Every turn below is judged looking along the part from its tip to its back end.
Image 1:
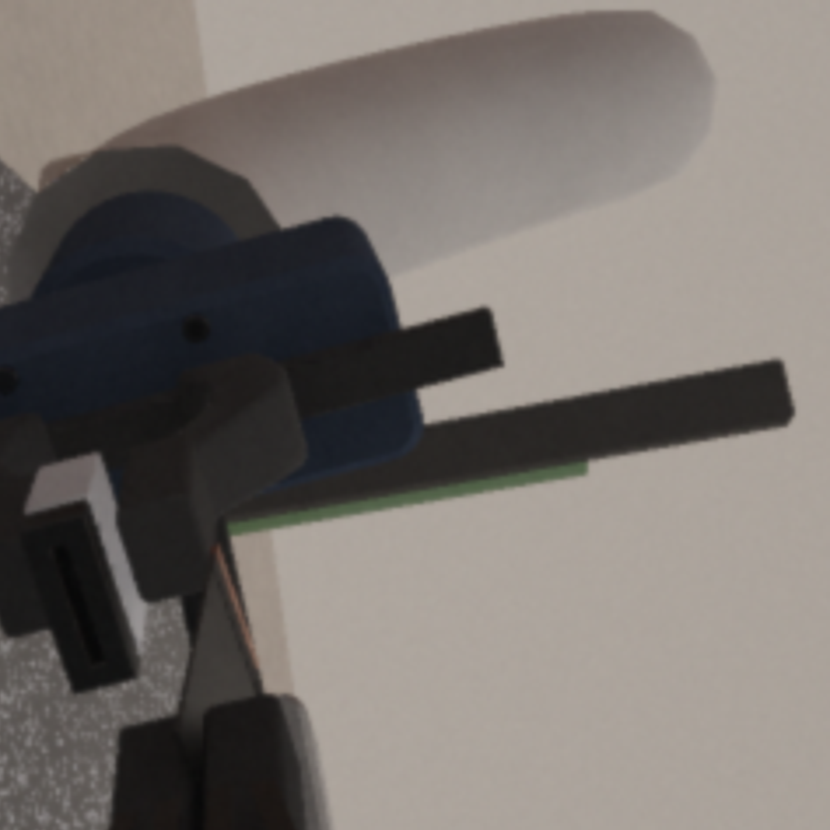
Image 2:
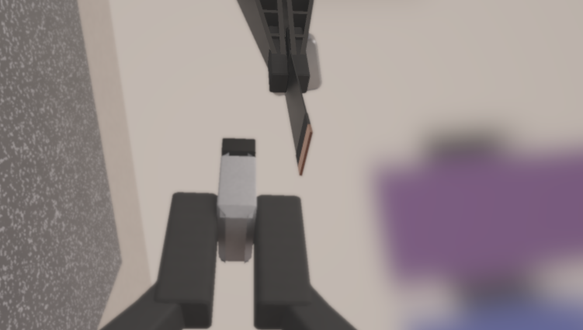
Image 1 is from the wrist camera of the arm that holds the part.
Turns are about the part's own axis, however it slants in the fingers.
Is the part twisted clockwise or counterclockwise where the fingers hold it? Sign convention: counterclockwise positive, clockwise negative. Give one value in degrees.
-4
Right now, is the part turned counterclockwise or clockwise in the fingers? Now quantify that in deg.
Clockwise, 4°
